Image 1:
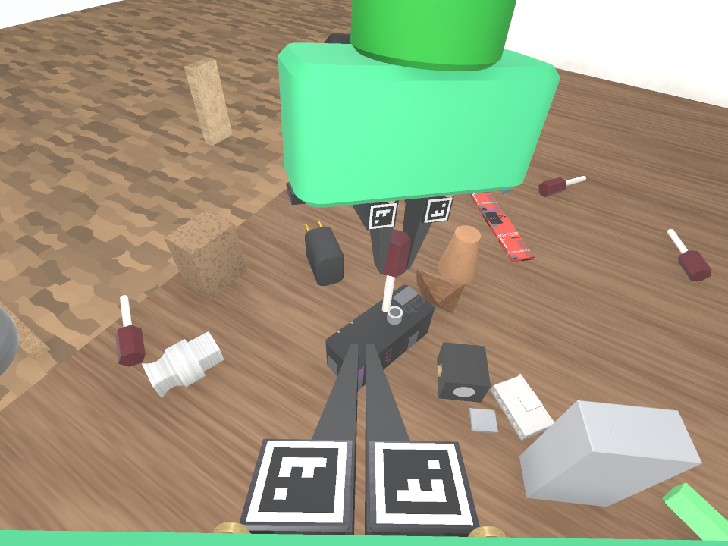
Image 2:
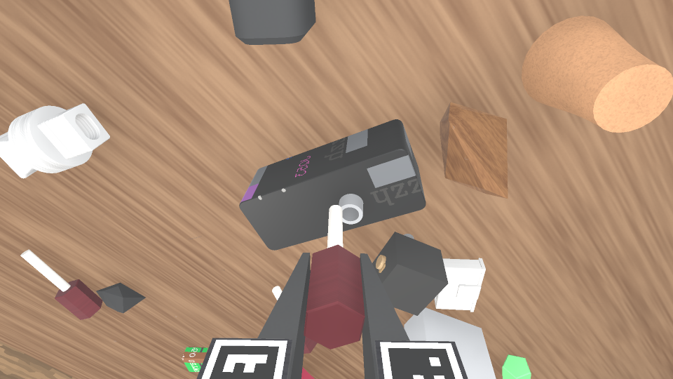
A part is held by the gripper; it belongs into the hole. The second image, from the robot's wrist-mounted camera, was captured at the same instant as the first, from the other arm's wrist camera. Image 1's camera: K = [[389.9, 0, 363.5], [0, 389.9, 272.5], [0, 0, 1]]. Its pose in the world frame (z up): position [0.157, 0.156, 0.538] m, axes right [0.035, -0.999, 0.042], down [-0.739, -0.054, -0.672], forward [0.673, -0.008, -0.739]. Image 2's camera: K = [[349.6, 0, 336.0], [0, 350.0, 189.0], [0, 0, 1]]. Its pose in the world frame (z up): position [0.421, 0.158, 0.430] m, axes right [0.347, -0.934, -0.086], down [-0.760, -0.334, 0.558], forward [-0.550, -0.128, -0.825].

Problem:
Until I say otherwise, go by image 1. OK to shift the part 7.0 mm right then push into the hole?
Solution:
Not yet. Swing the part's tail end 9 deg towards the camera, pivoting on its tip. Then make that move, and push it straight in.
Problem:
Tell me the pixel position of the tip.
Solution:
(385, 309)
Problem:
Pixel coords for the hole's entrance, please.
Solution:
(395, 312)
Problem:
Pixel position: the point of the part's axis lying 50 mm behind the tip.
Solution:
(394, 254)
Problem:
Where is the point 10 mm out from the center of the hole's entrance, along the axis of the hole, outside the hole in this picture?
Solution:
(396, 303)
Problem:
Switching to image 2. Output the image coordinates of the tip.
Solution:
(335, 210)
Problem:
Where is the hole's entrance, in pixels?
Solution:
(350, 214)
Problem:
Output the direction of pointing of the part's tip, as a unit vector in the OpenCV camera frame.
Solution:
[0.01, -0.44, 0.90]
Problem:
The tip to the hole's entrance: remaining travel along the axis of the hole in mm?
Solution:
1.8 mm
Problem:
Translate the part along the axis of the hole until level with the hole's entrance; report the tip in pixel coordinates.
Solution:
(336, 208)
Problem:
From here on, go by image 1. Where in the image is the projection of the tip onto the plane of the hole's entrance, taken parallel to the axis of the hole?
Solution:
(385, 310)
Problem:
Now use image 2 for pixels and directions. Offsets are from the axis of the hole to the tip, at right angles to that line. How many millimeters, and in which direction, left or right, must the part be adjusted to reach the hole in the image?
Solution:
6.6 mm, right
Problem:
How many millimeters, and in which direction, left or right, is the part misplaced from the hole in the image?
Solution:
6.6 mm, left
